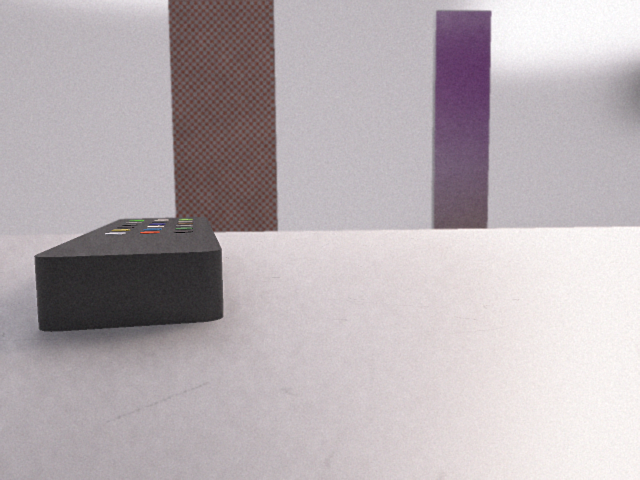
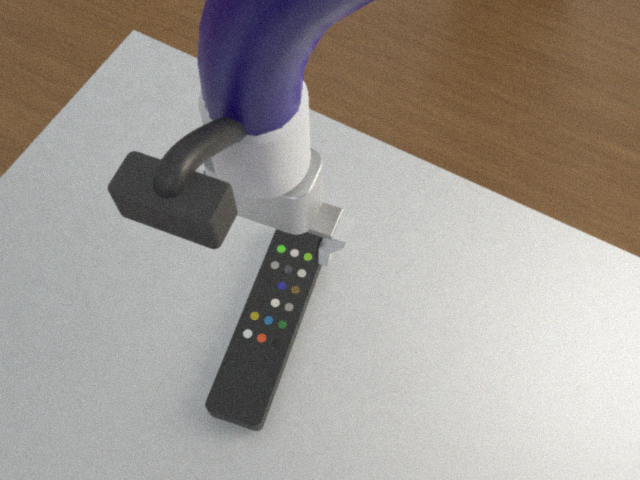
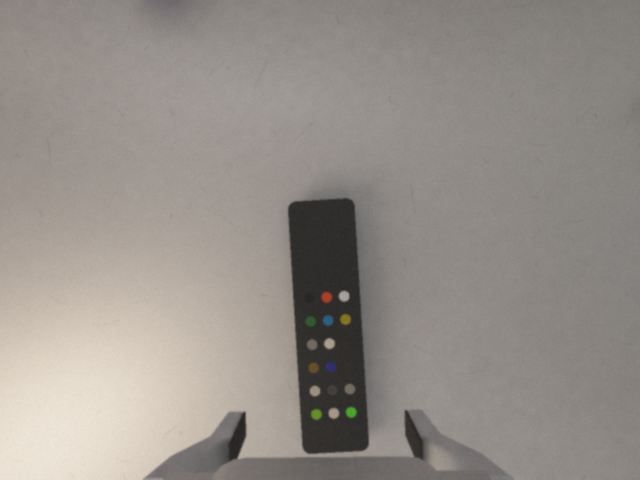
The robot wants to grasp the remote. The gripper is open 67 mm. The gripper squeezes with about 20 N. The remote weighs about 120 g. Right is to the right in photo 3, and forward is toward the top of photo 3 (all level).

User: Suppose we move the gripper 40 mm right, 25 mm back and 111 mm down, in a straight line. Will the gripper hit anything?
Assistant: Yes.

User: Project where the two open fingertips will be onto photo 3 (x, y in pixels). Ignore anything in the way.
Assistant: [333, 385] and [428, 384]
